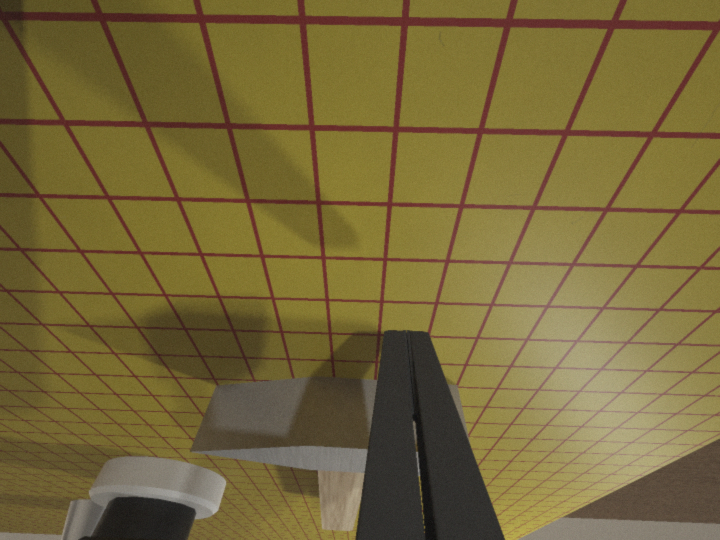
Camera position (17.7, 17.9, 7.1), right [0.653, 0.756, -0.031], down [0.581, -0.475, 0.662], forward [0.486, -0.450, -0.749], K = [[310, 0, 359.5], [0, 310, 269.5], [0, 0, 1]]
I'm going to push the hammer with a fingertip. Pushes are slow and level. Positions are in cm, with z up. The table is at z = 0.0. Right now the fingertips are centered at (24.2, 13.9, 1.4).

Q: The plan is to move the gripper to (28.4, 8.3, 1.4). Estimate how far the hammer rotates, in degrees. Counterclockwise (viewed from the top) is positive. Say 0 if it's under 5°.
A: 0

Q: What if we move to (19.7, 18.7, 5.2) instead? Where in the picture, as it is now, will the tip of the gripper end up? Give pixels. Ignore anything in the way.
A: (646, 196)
